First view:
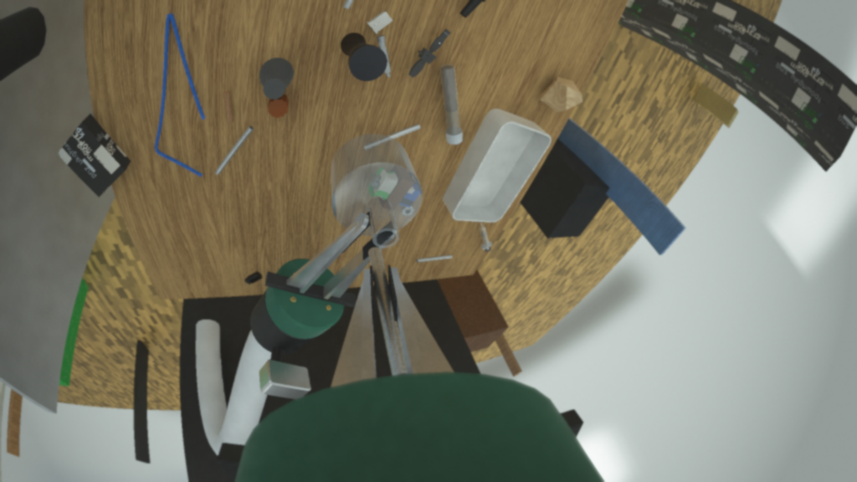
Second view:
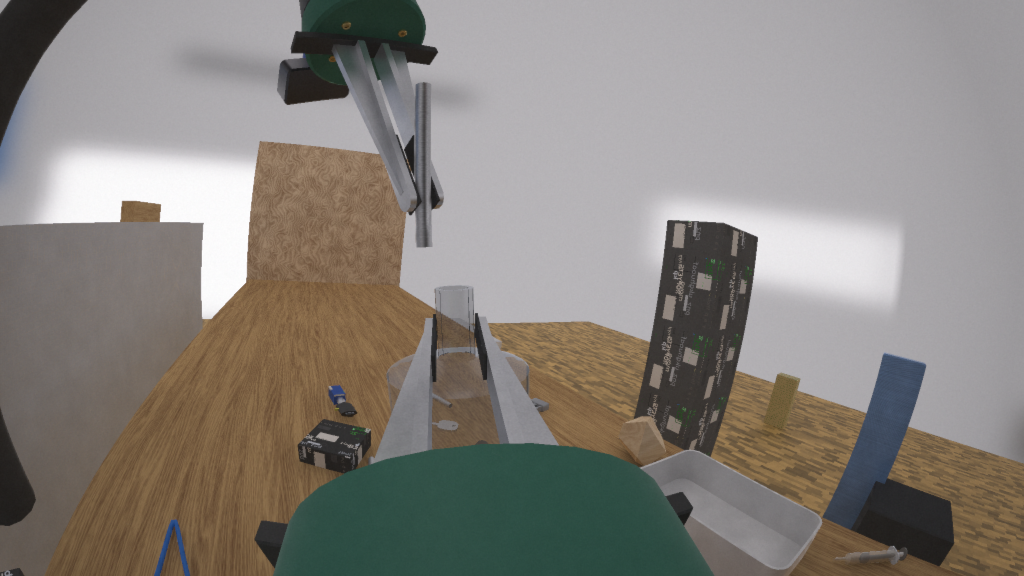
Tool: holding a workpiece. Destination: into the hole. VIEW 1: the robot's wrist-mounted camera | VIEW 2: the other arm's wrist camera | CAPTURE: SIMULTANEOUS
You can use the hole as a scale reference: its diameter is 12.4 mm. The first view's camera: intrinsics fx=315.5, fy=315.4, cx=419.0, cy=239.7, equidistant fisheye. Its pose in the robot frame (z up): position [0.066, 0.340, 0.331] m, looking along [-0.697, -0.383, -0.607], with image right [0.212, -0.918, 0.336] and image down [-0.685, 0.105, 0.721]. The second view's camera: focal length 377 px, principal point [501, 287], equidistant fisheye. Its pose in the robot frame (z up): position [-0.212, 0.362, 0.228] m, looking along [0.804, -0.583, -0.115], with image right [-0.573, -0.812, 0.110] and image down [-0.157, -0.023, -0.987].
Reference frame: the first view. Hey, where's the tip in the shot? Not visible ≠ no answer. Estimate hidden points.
[374, 251]
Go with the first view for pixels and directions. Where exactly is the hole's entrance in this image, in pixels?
[385, 238]
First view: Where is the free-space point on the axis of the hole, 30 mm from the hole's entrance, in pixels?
[394, 276]
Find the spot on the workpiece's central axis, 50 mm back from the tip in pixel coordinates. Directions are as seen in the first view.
[390, 330]
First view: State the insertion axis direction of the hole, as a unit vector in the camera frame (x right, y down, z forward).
[-0.23, -0.69, 0.69]
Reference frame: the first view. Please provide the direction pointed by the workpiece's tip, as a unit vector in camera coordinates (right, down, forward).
[-0.23, -0.69, 0.69]
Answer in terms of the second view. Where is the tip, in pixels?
[424, 247]
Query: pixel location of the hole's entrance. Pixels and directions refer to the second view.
[453, 287]
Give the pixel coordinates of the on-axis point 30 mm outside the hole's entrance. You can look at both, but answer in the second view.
[451, 217]
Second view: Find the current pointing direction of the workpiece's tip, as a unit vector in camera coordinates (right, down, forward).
[0.02, 0.99, 0.14]
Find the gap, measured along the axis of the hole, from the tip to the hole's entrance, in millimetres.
18 mm
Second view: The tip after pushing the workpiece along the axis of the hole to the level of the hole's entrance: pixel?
[425, 288]
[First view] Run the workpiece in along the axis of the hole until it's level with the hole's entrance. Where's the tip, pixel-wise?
[370, 230]
